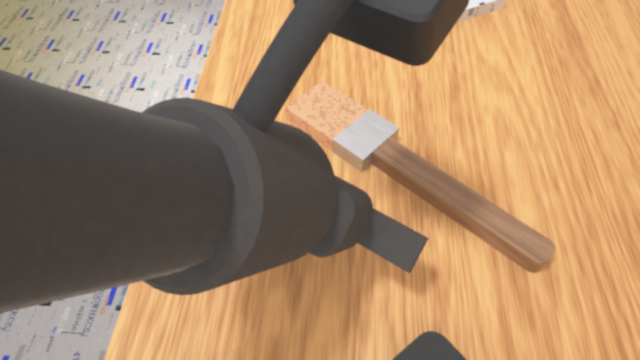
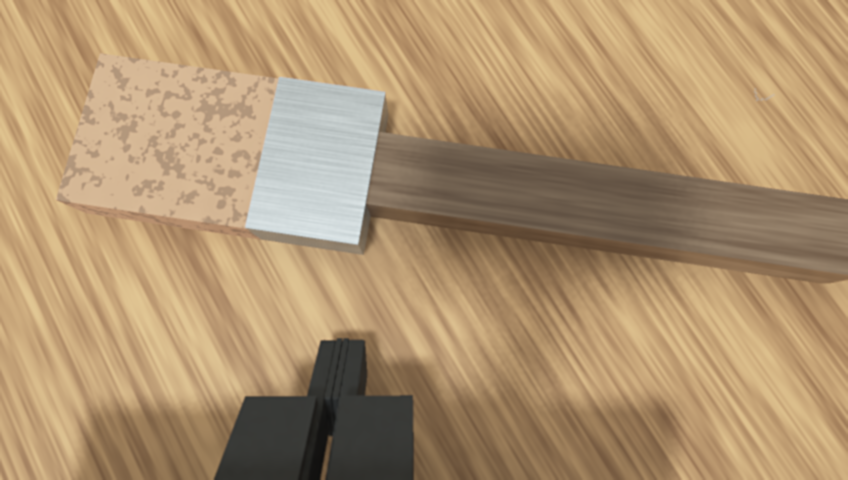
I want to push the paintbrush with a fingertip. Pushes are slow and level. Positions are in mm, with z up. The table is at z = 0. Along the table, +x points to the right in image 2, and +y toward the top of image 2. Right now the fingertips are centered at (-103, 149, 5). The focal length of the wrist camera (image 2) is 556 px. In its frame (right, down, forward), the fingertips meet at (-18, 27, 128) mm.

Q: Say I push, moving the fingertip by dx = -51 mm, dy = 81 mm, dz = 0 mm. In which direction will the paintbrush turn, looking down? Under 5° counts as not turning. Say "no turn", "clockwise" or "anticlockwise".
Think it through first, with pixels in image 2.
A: The push goes from (344, 355) to (157, 38).
In image 2, it goes mostly up.
The center of mass is at (405, 179).
The push's line passes left of the center of mass.
Pushing up, left of the center of mass, turns it clockwise.
Answer: clockwise
